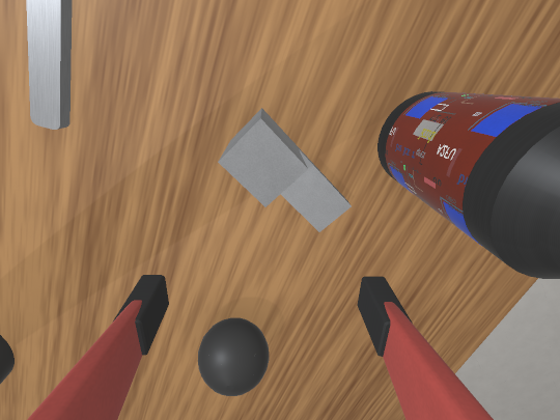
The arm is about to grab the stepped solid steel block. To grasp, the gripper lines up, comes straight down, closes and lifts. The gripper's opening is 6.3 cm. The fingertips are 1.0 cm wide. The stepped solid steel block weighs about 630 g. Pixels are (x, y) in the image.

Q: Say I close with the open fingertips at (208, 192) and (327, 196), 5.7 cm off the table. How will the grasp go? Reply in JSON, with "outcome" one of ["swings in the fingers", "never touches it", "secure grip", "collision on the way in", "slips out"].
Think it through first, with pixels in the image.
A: Way in: clear.
The fingers overlap it by 0.4 cm from their tips.
They meet a corner or a slope.
That's too steep for friction to hold.
Answer: {"outcome": "slips out"}
